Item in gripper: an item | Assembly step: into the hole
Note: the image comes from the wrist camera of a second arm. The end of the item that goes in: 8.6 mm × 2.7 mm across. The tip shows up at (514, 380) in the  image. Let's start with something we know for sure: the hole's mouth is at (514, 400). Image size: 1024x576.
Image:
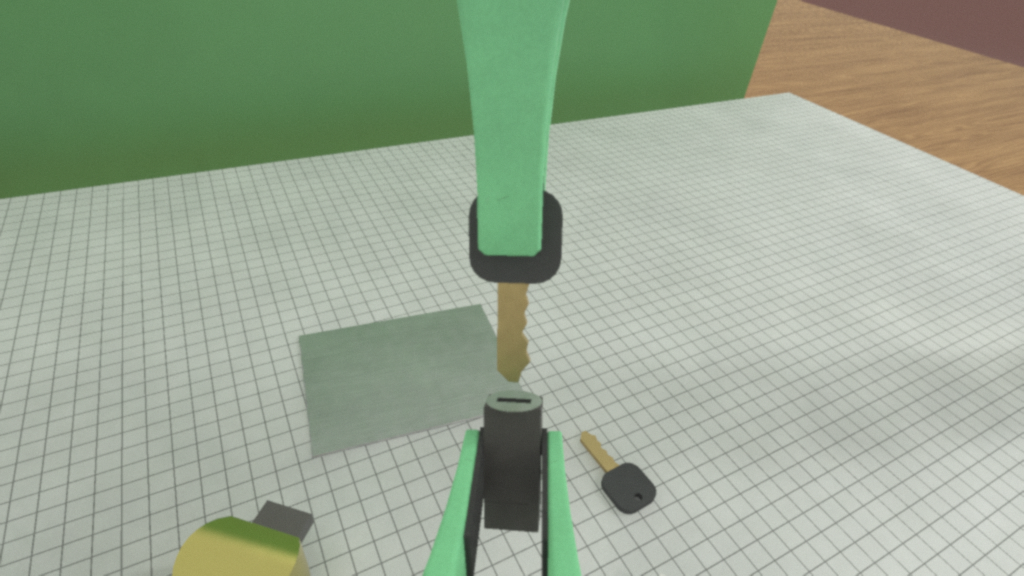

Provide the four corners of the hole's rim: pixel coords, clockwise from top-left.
(497, 397), (531, 399), (530, 403), (496, 401)
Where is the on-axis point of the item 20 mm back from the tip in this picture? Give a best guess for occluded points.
(515, 305)
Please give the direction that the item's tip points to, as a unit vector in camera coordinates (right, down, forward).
[-0.01, 0.98, 0.20]
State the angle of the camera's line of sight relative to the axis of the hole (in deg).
68
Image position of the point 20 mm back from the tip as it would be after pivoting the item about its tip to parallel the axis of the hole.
(514, 305)
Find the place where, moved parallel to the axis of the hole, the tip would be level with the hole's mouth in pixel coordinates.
(513, 400)
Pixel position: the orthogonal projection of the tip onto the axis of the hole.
(514, 380)
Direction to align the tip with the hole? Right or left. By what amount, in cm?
0.0 cm
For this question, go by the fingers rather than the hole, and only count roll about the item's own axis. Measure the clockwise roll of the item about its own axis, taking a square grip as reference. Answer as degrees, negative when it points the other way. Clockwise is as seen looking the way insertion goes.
0
